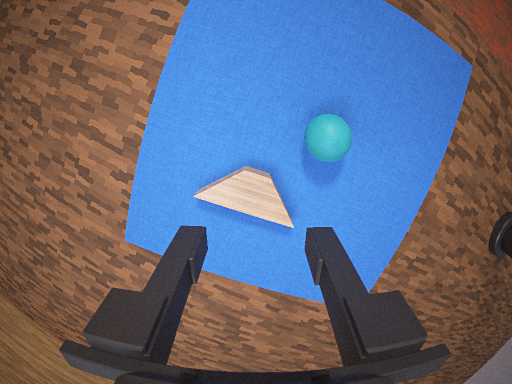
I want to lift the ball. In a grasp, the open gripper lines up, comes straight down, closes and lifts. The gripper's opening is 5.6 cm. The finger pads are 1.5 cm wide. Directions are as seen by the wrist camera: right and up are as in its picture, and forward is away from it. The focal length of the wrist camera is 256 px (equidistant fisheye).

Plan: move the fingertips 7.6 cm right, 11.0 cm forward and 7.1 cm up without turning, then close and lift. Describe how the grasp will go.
It's held firmly, and lifts cleanly.

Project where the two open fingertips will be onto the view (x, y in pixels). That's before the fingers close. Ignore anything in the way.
(303, 147) and (354, 149)

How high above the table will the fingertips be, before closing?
3.0 cm

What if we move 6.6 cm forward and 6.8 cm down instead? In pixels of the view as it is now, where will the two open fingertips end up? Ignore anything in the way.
(224, 300) and (288, 300)

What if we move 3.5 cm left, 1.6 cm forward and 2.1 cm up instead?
(159, 199) and (244, 201)

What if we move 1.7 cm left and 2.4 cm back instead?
(165, 245) and (280, 248)

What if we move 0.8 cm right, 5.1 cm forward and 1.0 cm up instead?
(230, 212) and (303, 213)

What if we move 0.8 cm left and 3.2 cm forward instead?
(203, 229) and (284, 230)

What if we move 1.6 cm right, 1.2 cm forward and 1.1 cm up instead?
(237, 216) and (327, 216)

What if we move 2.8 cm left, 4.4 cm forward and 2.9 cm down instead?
(182, 263) and (255, 266)

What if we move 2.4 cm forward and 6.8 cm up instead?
(214, 130) and (298, 130)
